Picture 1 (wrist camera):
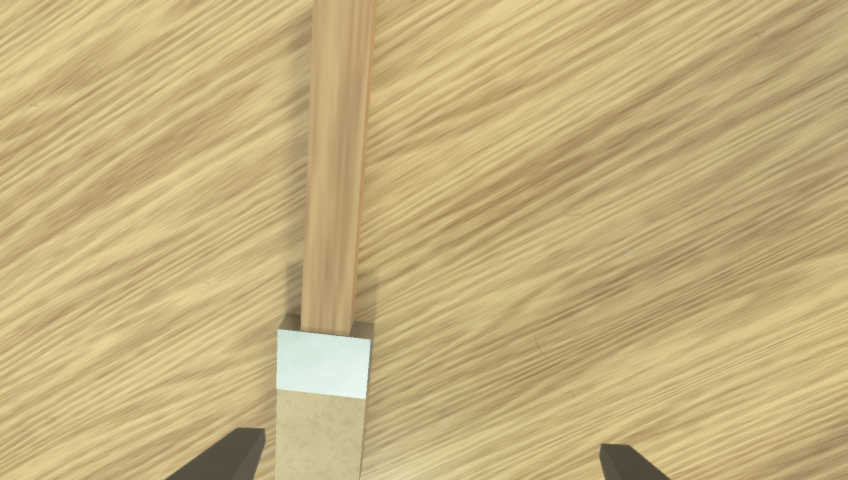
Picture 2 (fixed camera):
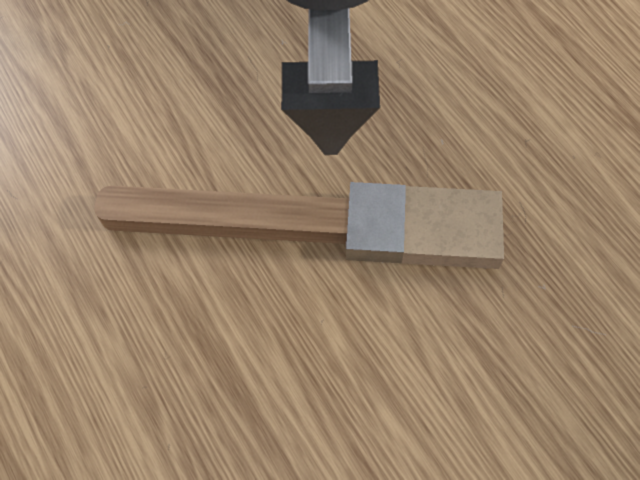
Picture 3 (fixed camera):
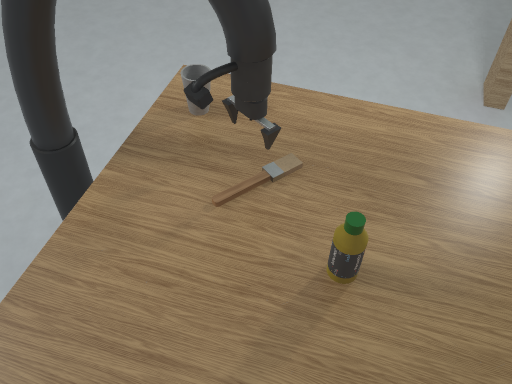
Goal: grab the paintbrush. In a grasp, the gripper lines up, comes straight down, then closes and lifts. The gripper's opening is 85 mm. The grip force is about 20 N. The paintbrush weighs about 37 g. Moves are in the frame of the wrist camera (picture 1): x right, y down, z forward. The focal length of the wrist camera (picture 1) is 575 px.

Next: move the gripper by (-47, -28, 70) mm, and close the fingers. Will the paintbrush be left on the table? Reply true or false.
false

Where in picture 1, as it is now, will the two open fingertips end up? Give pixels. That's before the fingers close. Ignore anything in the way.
(193, 298) and (418, 307)

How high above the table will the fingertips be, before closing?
6 mm

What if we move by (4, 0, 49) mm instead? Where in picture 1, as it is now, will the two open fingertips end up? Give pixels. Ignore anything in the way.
(316, 385) and (566, 396)

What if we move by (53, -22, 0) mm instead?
(473, 348) and (811, 362)

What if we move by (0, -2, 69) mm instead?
(315, 366) and (543, 376)

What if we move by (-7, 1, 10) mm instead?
(248, 427) and (562, 441)
